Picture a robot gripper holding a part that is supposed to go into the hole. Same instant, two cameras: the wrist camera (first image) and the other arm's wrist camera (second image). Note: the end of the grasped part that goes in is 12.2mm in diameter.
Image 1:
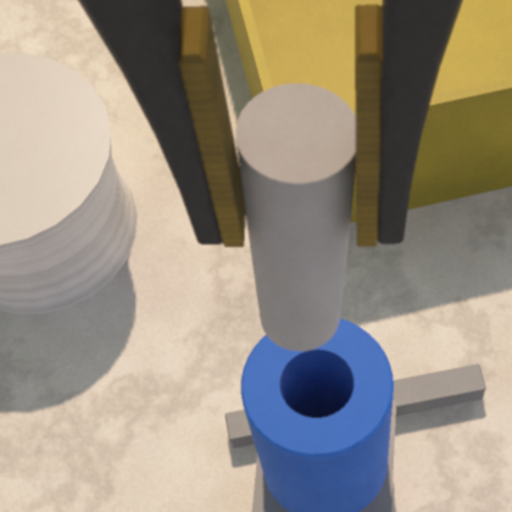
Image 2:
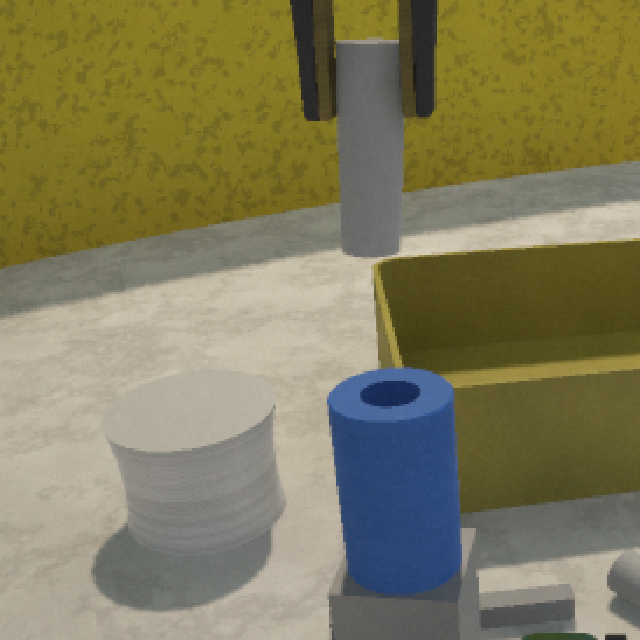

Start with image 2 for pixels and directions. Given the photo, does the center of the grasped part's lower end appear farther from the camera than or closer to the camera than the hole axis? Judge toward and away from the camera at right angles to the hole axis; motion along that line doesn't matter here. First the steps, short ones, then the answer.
Image 2: leading end at (371, 249), hole at (390, 393)
Image 1: leading end at (300, 315), hole at (317, 383)
Let g be the gap along the axis, d the offset away from image 2's camera, and s the offset to the right in image 2
s ≈ -1.6 mm
In image 2 it looks 27.7 mm out along the axis: 0.9 g + 0.43 d = 27.7
In image 1 it looks 9.7 mm out along the axis: 0.39 g + 0.92 d + 0.08 s = 9.7
Solving: g = 32.2 mm, d = -3.0 mm
=> closer

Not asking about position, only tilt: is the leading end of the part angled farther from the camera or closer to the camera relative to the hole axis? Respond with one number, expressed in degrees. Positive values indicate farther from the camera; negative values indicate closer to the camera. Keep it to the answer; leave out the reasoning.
-1

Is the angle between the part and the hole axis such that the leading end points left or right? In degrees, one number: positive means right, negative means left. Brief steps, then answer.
Leading end at (371, 249)
30 mm back along its center line: (370, 93)
If it were straight, that would be at (361, 94)
The difference has a component of 9.1 px right
At about 5.46 px/mm, that's 9.1 / 5.46 = 1.7 mm
Its top leans asin(1.7 / 30) = 3° that way, so its leading end points left
=> -3

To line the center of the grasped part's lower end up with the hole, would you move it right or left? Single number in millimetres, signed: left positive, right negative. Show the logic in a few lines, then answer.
Leading end at (371, 249), hole at (390, 393)
Gap along the axis ≈ 32.1 mm
Pushed straight in, it lands at (382, 400)
Its miss has a component of 7.9 px left
Scale that way ≈ 4.86 px/mm
Offset = 7.9 / 4.86 = 1.6 mm
=> -1.6
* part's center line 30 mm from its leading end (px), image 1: (298, 188)
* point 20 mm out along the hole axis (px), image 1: (311, 332)
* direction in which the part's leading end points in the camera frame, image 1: [-0.04, 0.40, 0.91]
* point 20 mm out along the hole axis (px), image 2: (383, 302)
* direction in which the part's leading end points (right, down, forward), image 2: [-0.04, 0.90, 0.43]
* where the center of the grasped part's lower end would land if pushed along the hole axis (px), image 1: (310, 400)
